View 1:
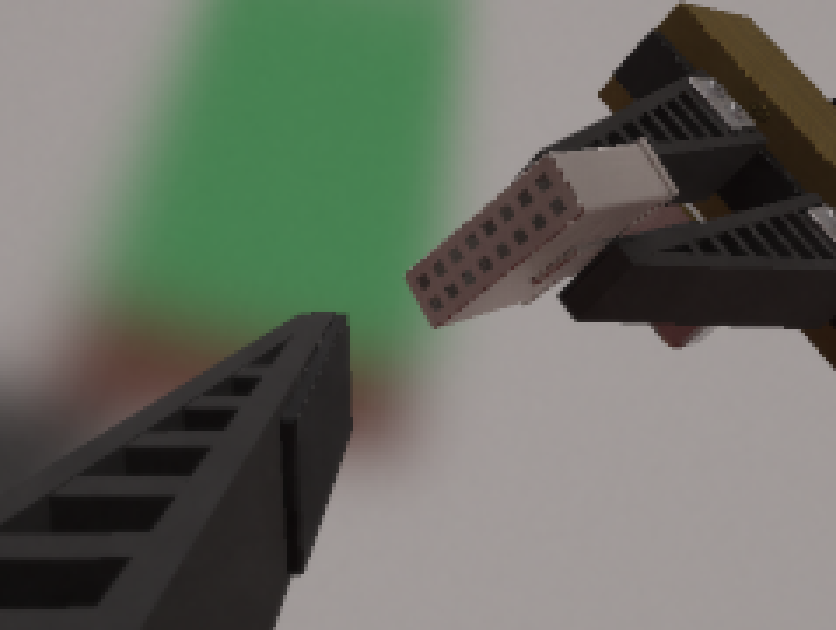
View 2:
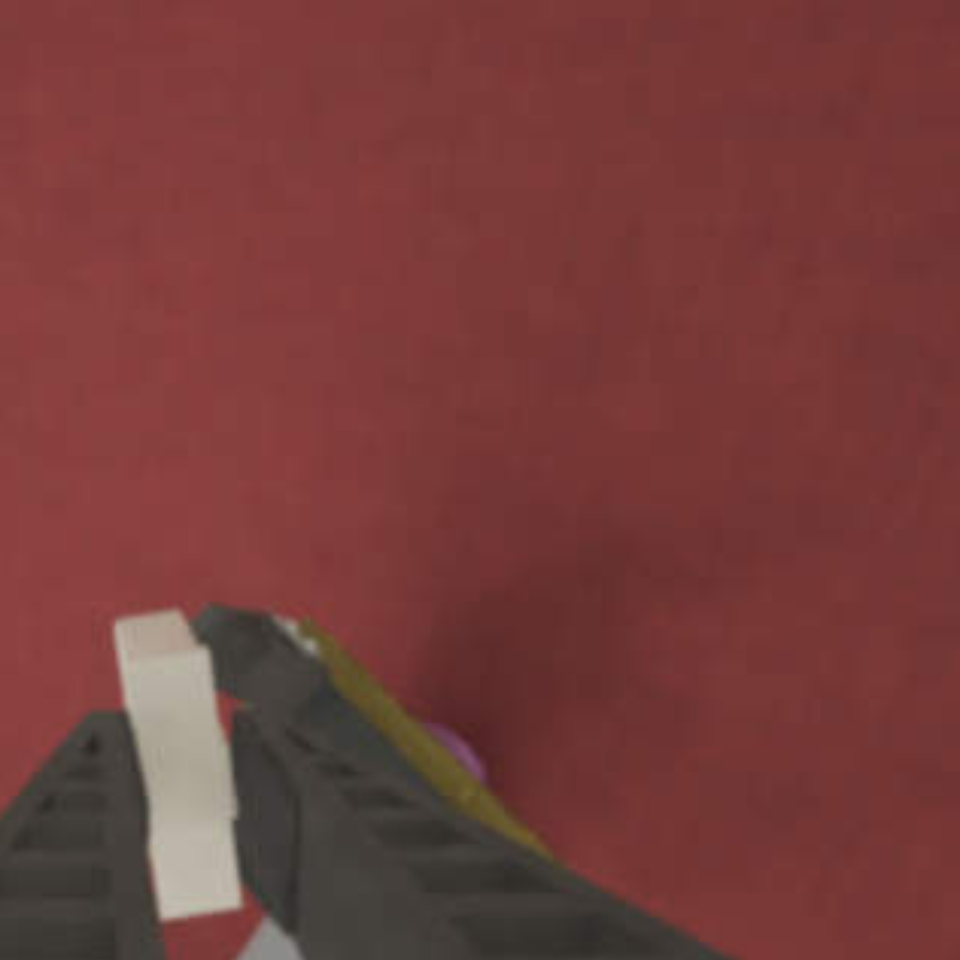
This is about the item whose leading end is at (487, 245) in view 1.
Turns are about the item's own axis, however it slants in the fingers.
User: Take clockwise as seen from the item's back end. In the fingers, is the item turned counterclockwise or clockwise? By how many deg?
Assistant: Counterclockwise, 9°
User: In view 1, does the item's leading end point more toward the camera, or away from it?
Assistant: Toward
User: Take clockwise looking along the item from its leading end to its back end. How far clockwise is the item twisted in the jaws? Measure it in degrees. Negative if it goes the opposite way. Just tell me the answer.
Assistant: 9
